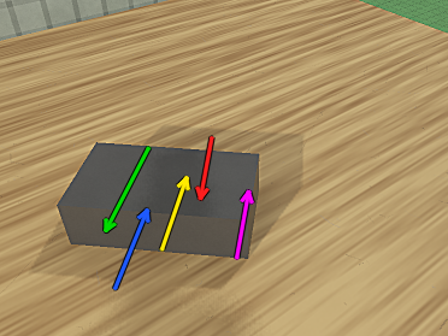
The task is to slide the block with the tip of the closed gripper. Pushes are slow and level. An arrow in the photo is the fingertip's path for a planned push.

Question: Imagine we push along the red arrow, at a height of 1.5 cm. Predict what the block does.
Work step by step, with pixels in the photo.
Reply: The push goes from (211, 137) to (200, 198).
In the photo, it goes mostly down.
The center of mass is at (168, 197).
The push's line passes right of the center of mass.
Pushing down, right of the center of mass, turns it clockwise.
Answer: It slides, and turns clockwise by about 30° (seen from above).
